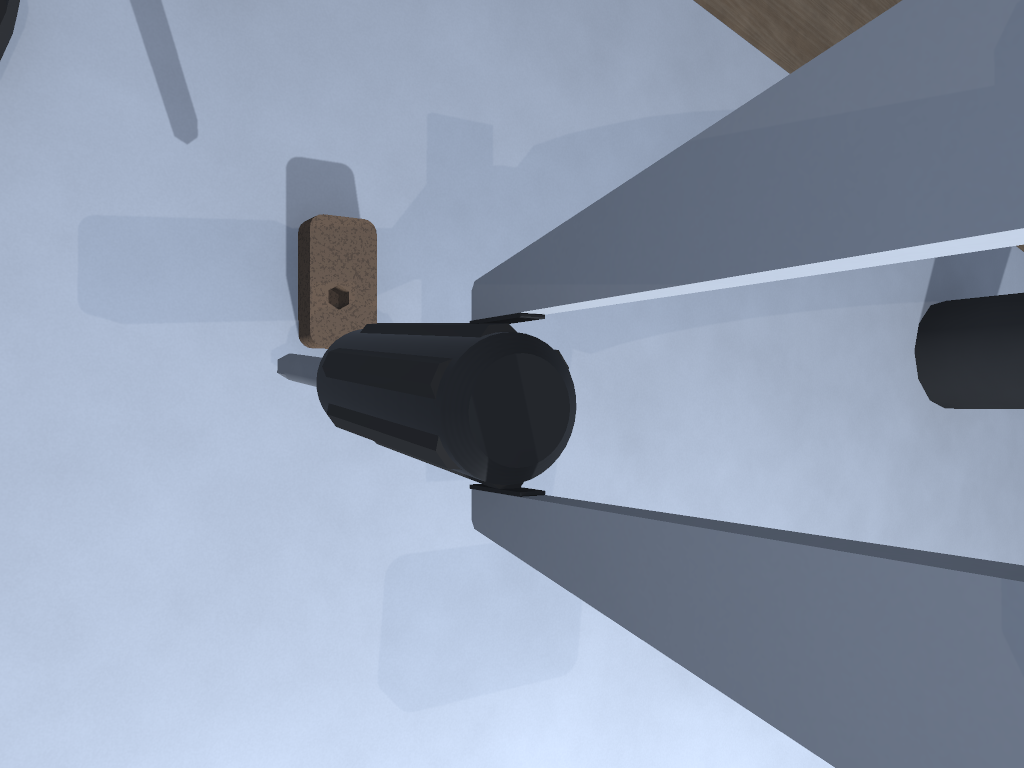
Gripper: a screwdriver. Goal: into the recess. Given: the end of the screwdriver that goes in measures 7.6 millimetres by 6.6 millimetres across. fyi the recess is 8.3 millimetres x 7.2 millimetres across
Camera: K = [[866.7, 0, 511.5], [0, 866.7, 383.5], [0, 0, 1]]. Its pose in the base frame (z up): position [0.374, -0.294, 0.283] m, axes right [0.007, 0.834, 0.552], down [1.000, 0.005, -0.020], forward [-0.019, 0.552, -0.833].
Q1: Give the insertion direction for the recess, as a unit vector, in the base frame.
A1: [0.00, 0.00, -1.00]
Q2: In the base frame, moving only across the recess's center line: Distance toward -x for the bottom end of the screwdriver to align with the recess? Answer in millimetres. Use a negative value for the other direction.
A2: +24.5
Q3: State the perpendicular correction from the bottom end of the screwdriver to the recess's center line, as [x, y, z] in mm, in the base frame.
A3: [-24.5, 27.1, 0.0]
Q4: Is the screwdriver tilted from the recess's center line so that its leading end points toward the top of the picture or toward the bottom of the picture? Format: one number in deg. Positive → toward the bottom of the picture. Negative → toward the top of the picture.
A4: -3
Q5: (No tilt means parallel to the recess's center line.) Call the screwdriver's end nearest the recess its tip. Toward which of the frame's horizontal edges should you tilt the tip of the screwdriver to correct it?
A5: Toward the bottom edge
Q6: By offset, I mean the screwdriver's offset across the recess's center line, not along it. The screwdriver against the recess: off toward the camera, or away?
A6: toward the camera
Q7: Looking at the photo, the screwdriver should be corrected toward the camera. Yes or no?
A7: No
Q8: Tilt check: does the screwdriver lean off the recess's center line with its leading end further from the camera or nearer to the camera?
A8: Further
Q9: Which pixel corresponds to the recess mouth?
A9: [338, 297]
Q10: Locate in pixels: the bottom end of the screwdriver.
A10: [288, 366]
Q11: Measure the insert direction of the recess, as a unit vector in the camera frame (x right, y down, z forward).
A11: [-0.55, 0.02, 0.83]
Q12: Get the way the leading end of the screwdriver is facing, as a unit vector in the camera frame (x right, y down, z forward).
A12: [-0.47, -0.06, 0.88]
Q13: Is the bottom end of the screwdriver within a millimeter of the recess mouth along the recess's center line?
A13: No
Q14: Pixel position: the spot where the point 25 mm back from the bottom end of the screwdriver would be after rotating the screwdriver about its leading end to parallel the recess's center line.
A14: [320, 362]
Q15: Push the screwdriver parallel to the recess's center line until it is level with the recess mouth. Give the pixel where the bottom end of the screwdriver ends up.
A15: [257, 369]
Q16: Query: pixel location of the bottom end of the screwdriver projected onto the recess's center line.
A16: [375, 287]
